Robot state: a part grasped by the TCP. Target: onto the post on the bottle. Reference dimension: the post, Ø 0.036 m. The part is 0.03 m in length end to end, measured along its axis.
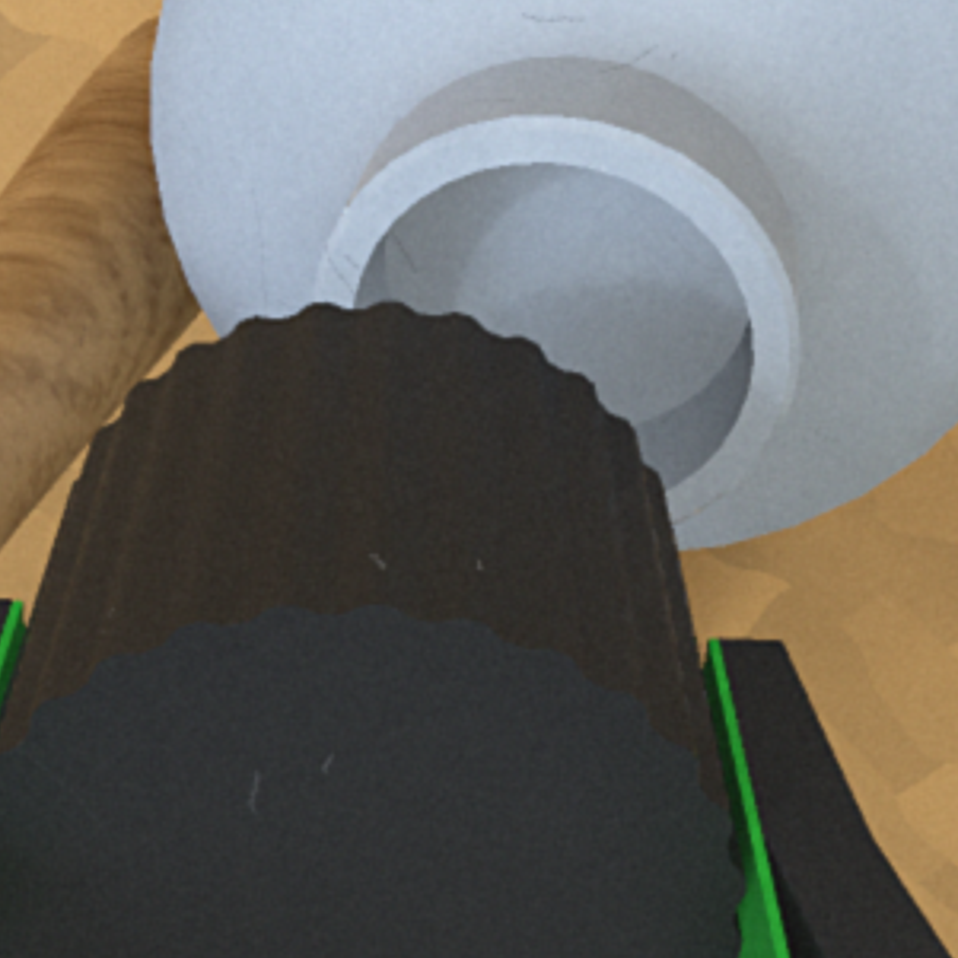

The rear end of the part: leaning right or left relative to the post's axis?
right
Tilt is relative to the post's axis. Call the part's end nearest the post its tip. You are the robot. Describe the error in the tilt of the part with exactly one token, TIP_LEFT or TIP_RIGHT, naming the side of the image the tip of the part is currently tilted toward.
TIP_LEFT
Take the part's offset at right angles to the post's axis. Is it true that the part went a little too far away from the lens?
Yes
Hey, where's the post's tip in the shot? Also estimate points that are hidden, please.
(548, 347)
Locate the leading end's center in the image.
(368, 568)
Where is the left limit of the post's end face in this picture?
(324, 280)
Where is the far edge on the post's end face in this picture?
(491, 530)
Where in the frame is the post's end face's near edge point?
(613, 140)
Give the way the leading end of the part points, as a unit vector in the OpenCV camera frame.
[0.02, -0.44, 0.90]
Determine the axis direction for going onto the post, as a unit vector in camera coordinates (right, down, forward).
[0.20, -0.42, 0.88]
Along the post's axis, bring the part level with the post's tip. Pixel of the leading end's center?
(414, 434)
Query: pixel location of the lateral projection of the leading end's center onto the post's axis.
(517, 475)
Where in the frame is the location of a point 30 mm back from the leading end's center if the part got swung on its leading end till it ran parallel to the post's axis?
(250, 908)
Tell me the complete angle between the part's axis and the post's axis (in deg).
10 deg
